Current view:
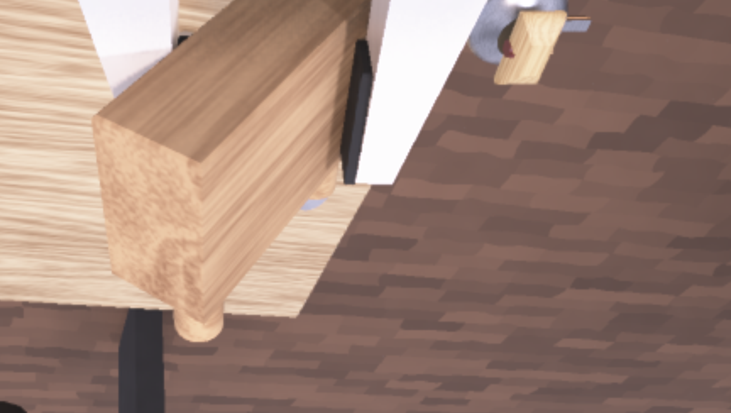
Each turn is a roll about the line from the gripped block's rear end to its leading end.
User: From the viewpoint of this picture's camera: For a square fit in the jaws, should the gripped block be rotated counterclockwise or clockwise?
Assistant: counterclockwise
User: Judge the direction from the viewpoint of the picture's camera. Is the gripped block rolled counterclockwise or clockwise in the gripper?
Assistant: clockwise
